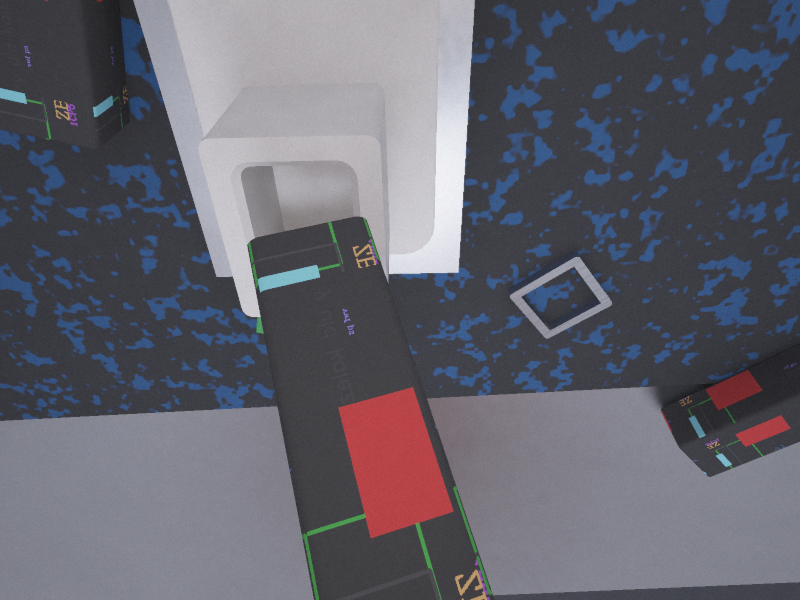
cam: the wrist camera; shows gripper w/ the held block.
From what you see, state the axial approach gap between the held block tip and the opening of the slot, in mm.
17.4 mm
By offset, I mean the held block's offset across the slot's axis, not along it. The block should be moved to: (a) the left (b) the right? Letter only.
a
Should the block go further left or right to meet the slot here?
left
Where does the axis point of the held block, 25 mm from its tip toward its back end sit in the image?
[339, 361]
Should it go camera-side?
No.
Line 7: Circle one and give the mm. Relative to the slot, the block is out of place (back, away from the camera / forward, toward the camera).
Forward, toward the camera, 2.3 mm
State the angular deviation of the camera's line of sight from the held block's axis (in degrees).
57°
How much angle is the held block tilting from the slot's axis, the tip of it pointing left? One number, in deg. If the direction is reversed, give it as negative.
23
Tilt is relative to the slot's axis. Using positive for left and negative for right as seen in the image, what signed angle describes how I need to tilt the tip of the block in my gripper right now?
-23°
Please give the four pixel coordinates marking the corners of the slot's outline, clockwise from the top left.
[236, 169], [348, 167], [360, 294], [265, 296]
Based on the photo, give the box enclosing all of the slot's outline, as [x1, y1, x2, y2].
[236, 167, 360, 296]
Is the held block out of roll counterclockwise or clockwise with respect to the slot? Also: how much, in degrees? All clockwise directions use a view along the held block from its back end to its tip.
0°
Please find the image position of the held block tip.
[315, 272]
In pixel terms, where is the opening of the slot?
[303, 237]
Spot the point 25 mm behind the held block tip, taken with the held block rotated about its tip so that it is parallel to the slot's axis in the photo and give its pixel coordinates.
[300, 341]
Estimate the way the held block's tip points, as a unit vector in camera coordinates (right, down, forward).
[-0.29, -0.84, 0.47]
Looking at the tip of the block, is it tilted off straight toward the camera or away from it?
Toward
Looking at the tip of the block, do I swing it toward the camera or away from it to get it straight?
Away
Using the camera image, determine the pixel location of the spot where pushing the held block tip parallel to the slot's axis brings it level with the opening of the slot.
[323, 235]
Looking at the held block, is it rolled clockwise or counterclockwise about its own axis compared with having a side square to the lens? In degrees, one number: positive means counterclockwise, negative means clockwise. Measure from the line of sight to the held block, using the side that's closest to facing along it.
-2
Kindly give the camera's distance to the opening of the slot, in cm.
14.6 cm
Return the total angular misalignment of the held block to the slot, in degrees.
28°
